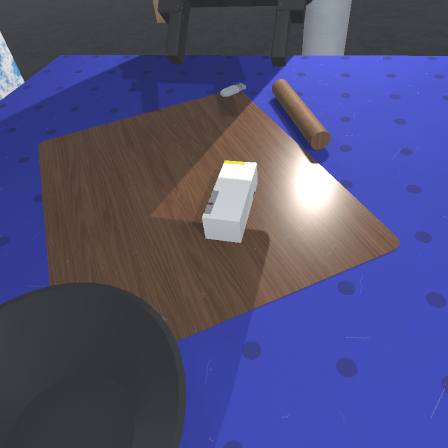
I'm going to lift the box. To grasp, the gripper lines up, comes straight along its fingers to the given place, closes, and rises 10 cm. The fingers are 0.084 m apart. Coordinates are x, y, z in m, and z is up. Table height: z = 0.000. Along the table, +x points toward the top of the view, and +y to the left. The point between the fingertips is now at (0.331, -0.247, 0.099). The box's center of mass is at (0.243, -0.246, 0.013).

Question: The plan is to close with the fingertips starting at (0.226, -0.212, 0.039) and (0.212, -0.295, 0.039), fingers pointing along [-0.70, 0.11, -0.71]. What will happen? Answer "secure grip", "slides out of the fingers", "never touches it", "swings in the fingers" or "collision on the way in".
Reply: never touches it
